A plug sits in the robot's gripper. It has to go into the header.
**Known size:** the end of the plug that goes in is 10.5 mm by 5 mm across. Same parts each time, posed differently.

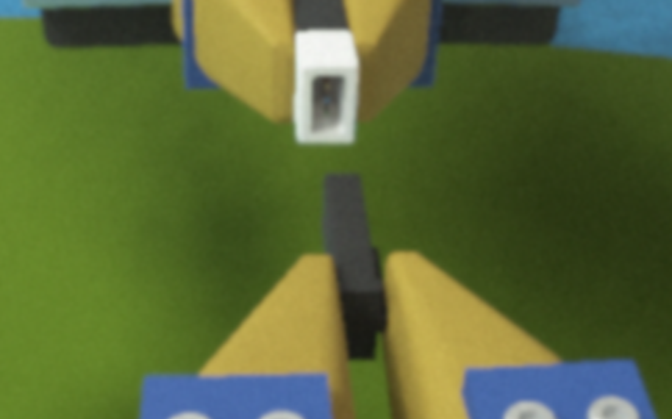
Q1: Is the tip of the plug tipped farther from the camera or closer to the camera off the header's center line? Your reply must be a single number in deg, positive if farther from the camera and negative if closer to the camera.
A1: -1

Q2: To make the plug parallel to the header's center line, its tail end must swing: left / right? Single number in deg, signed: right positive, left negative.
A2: 0

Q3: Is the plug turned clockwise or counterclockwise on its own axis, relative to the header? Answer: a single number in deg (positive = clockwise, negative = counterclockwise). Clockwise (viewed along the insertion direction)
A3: 0

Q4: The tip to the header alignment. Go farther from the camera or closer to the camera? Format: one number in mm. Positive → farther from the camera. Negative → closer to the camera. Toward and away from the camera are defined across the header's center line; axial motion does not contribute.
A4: -2.5
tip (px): (340, 202)
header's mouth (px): (327, 105)
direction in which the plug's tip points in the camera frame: [-0.03, -0.63, 0.77]

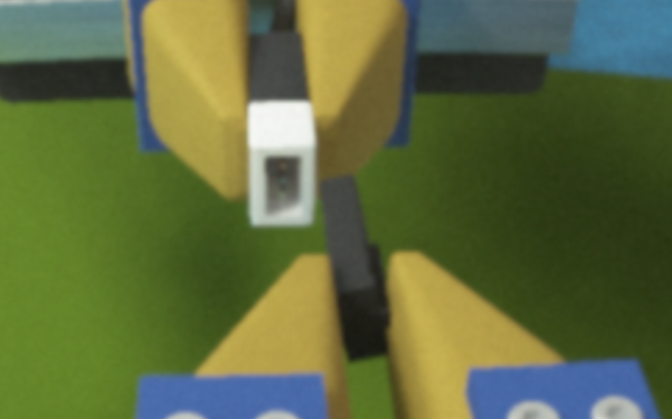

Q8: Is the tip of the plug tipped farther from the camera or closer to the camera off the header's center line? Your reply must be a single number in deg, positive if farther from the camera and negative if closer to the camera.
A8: 1

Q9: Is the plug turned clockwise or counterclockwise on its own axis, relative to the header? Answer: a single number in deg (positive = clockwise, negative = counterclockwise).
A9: -14

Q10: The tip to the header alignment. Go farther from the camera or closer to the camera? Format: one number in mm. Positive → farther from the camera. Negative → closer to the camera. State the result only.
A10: -2.0
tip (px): (343, 205)
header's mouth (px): (283, 186)
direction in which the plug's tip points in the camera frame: [-0.03, -0.61, 0.79]

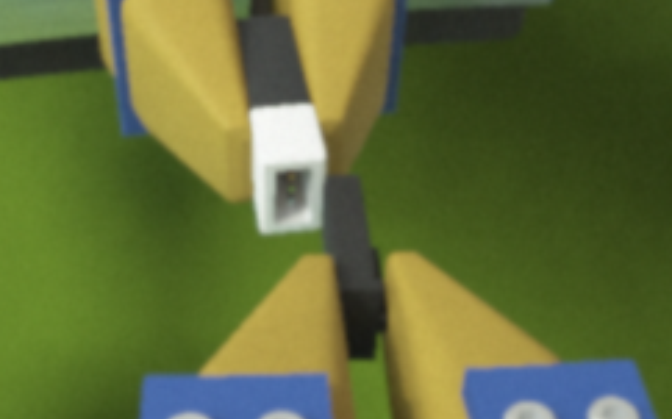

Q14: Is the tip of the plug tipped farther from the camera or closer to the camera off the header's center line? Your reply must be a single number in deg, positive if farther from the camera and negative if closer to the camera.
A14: 10

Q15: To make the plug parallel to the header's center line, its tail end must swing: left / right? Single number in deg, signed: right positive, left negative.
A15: 4

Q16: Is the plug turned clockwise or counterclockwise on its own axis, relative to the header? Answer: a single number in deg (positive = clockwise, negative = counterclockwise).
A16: 0

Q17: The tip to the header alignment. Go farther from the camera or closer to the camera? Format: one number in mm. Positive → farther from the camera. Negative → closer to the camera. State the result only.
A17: -2.2
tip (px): (340, 203)
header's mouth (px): (293, 197)
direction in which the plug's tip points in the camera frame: [-0.03, -0.62, 0.78]

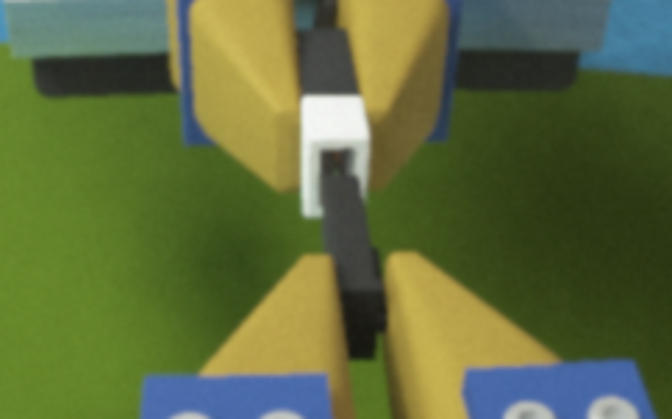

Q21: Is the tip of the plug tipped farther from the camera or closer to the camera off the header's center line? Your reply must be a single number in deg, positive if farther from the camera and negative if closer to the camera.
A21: 0

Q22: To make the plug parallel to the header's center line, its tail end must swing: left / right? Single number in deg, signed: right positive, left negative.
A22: 0

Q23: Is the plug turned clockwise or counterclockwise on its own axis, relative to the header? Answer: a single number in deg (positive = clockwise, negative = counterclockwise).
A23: 0

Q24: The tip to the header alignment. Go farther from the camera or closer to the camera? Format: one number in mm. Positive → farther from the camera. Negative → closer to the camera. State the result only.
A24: 0.0
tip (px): (340, 203)
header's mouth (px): (336, 178)
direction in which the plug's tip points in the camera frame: [-0.03, -0.62, 0.78]

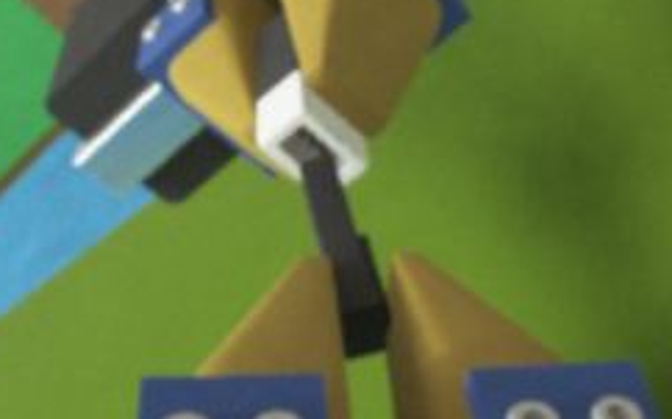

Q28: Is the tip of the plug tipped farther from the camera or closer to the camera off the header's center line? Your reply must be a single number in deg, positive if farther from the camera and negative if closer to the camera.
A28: -15

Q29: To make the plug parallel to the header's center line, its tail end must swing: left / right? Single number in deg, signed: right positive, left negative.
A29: -7

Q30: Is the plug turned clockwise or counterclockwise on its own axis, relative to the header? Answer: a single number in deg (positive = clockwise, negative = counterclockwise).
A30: 34

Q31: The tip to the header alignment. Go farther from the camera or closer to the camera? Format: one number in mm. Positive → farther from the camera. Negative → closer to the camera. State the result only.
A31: 1.5
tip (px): (319, 181)
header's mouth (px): (314, 156)
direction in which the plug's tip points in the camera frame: [-0.19, -0.78, 0.60]

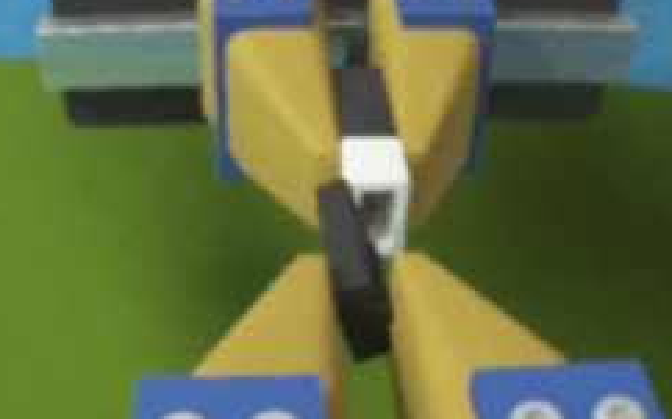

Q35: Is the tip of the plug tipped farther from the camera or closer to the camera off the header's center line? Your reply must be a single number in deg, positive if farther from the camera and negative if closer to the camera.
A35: 3

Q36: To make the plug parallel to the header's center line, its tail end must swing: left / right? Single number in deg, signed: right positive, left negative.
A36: -2

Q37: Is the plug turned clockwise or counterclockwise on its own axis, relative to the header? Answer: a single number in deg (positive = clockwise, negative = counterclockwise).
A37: -19

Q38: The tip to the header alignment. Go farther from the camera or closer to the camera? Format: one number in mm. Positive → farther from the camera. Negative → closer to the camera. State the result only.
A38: 6.5
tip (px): (341, 209)
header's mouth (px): (376, 220)
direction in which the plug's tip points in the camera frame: [-0.05, -0.58, 0.81]

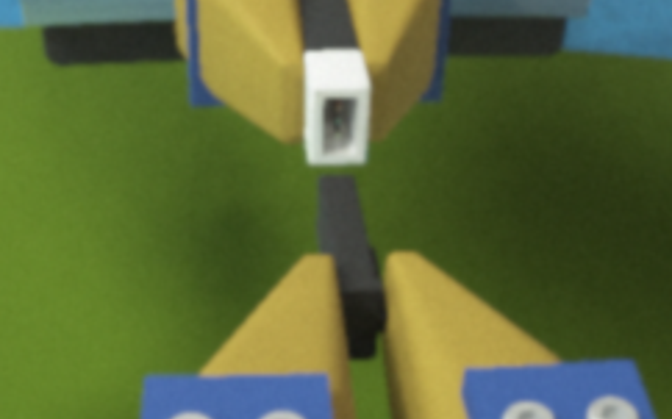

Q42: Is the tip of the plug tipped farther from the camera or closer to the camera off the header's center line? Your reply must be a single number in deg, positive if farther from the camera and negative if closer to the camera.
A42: 0

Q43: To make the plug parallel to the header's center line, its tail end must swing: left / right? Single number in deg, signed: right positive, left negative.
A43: -1

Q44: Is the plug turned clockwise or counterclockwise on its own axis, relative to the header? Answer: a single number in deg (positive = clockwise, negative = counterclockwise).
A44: 0

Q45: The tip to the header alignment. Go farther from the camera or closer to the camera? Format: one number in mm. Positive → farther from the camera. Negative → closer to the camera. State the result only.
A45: -0.8
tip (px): (334, 203)
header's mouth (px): (339, 126)
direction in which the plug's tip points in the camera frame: [-0.06, -0.62, 0.78]

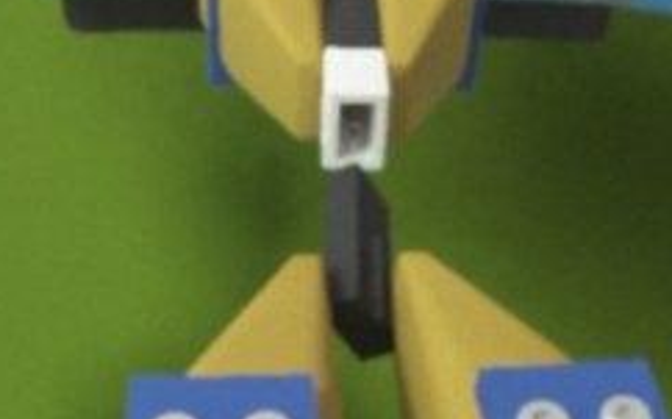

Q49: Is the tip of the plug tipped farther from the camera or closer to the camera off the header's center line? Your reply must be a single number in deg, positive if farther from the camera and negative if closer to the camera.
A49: -2

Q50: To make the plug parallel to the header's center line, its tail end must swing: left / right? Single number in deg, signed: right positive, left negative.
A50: 2

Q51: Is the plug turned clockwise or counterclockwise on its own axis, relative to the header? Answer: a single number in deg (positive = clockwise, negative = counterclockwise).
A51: -30

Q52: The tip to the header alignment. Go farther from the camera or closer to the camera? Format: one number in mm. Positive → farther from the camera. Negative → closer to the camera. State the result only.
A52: -1.8
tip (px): (358, 189)
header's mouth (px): (355, 132)
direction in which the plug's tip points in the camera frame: [0.05, -0.72, 0.69]
